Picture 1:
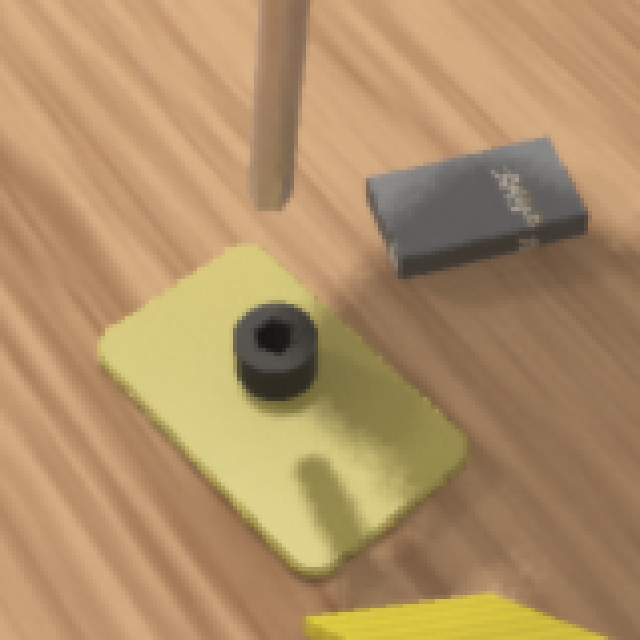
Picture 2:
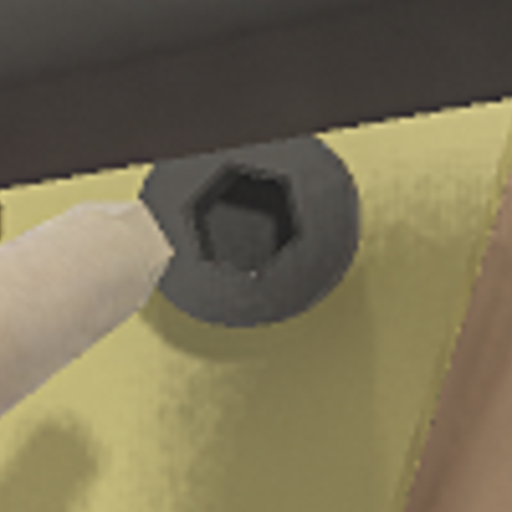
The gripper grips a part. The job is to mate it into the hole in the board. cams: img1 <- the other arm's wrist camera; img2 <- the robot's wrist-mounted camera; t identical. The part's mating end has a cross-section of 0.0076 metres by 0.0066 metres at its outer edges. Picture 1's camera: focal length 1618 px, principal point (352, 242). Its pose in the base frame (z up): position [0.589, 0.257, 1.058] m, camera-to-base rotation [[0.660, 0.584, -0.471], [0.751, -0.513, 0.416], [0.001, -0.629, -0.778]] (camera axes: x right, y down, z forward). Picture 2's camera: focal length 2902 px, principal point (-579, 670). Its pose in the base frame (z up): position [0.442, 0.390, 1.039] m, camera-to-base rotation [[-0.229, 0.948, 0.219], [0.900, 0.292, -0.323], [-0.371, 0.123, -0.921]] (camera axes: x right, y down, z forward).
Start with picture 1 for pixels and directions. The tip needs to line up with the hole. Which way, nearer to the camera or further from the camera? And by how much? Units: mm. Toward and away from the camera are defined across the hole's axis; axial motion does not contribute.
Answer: 4 mm further
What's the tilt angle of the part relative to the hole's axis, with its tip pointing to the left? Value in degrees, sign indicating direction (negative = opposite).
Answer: 5
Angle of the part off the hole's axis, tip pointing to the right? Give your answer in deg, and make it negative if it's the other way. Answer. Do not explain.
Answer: -5
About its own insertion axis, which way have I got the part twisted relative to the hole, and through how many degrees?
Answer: Counterclockwise, through 16 degrees.
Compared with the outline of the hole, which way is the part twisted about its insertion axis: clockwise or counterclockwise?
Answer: It's twisted counterclockwise.
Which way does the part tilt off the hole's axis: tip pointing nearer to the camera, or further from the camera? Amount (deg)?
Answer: 6° further
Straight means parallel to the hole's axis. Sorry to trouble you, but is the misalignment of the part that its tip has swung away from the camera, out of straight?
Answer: Yes
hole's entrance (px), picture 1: (275, 336)
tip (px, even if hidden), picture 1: (269, 196)
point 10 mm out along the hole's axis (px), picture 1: (273, 304)
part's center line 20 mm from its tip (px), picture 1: (275, 122)
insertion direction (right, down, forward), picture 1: [0.00, 0.63, 0.78]
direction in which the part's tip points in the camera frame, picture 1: [-0.09, 0.55, 0.83]
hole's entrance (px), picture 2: (242, 221)
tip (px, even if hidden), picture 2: (113, 253)
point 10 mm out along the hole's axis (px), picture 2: (226, 218)
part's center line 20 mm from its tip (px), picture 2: (50, 294)
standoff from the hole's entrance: 45 mm
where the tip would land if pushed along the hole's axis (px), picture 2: (202, 258)
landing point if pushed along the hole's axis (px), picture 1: (278, 353)
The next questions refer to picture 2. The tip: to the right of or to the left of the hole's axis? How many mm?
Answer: 3 mm left
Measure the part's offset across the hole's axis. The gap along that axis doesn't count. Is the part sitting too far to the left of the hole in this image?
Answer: Yes
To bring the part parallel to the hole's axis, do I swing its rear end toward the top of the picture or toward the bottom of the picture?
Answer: up
